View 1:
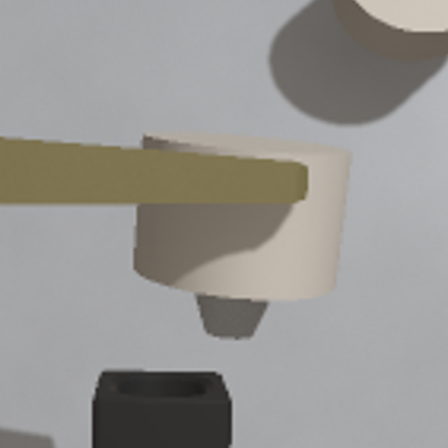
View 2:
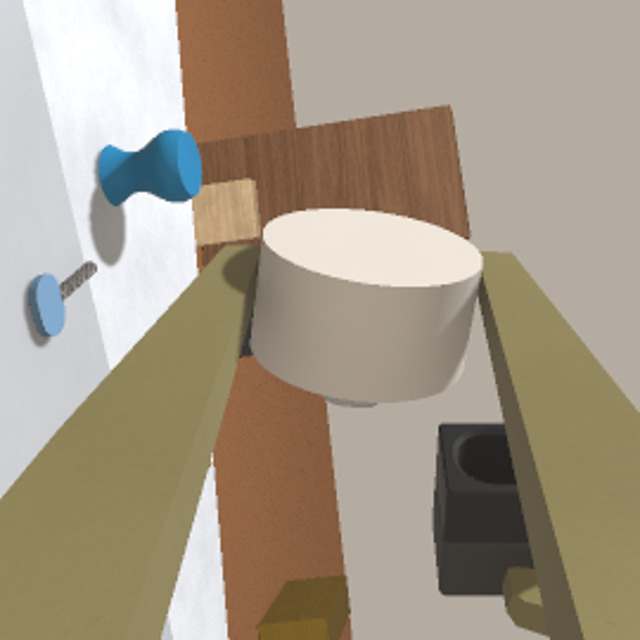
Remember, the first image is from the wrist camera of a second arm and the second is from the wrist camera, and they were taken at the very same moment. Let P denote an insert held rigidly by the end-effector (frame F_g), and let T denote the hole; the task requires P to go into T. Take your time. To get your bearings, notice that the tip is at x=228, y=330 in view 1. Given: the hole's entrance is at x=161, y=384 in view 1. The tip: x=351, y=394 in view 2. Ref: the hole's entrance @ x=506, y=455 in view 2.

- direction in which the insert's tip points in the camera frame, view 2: [-0.15, 0.96, 0.24]
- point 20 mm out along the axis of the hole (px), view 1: x=165, y=240
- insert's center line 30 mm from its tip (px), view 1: x=246, y=147
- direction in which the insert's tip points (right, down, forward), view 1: [-0.08, 0.97, 0.24]

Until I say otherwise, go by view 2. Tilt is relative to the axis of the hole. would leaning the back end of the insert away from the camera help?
no
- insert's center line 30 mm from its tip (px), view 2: x=373, y=248
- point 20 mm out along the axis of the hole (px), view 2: x=516, y=358

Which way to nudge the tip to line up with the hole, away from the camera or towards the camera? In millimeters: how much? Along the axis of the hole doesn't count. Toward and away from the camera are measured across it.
towards, 8.0 mm

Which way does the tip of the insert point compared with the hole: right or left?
Left

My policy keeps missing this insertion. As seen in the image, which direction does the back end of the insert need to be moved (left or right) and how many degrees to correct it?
Left, 6 degrees
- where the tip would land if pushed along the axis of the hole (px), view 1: x=227, y=355
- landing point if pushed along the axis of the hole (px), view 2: x=350, y=413
